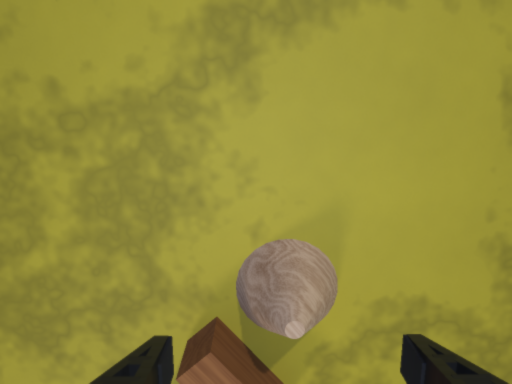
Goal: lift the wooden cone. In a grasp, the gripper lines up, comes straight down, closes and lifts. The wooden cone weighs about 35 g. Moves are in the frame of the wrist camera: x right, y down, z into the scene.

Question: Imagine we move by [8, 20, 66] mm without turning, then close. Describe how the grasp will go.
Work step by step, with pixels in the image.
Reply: Open fingertips: [220, 335] and [365, 334]
Their height above the table: 50 mm
Way in: clear.
Between the pads: nothing. They close 3 mm short of it.
Answer: The fingers miss it, and close on air.
